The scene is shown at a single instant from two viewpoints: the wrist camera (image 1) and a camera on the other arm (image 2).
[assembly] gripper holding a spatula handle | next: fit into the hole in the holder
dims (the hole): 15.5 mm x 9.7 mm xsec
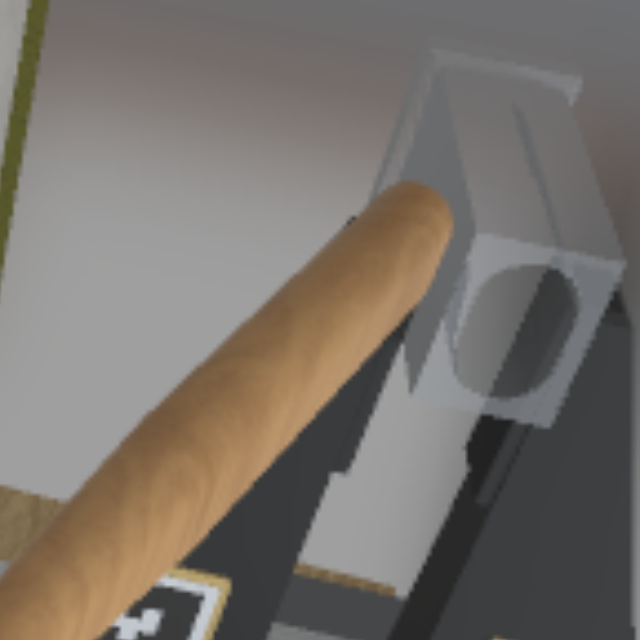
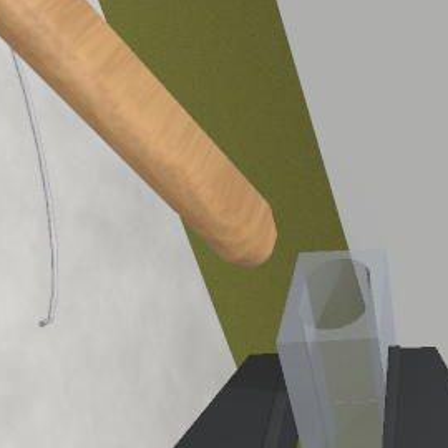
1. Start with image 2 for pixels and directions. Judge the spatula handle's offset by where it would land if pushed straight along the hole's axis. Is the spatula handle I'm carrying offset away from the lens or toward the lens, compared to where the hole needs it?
It's offset away from the lens.
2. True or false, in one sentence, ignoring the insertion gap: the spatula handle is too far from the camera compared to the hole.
True, it is too far from the camera.
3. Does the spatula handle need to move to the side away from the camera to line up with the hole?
No
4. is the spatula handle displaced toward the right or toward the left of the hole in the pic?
toward the left
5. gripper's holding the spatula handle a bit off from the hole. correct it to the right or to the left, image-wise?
to the right
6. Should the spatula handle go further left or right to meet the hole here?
right
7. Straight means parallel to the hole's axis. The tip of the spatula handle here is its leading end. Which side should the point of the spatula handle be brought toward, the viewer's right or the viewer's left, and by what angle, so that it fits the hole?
The viewer's left, 26°
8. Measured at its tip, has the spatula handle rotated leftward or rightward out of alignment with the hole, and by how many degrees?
Rightward, 26°
